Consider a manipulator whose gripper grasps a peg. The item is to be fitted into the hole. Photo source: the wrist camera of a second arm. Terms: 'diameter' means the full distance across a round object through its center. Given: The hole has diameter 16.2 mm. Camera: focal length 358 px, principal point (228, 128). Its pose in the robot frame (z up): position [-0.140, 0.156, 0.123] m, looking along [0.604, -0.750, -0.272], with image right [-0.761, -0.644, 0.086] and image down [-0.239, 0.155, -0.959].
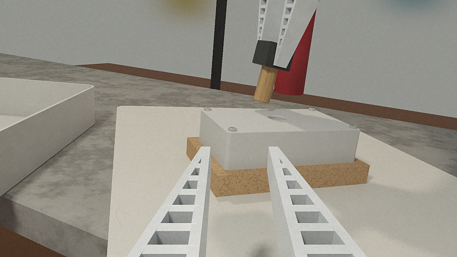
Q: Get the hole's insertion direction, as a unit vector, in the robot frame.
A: [0.00, 0.00, -1.00]
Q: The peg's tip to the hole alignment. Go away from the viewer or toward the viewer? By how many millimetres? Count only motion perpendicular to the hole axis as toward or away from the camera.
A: Unclear from this view: probably between 29.0 mm toward and 13.0 mm toward. A closer look or another angle would help.
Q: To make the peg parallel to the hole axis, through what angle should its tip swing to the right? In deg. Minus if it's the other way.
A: 8
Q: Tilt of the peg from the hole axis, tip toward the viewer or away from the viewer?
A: Toward
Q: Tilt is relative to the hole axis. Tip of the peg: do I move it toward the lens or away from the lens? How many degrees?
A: Away from the lens, 6°
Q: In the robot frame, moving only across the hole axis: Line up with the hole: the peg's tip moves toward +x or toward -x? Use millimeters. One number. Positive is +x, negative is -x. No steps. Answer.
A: -25.4
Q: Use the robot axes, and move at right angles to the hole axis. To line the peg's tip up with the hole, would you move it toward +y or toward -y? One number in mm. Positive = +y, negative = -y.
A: 8.1
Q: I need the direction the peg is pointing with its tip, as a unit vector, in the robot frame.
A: [0.07, 0.17, -0.98]
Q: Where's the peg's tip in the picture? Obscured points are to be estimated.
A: (261, 101)
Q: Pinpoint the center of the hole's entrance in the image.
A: (277, 117)
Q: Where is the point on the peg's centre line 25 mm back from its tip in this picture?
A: (267, 76)
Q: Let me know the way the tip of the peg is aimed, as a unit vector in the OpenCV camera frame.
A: [-0.24, 0.95, 0.18]
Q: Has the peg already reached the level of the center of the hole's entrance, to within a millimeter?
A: No
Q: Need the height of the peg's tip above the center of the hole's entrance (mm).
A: 9.2
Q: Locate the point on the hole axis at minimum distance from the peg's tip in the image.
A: (278, 107)
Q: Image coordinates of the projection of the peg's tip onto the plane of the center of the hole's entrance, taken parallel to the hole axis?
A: (260, 110)
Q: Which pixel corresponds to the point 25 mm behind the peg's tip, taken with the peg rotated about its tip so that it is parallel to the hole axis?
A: (264, 75)
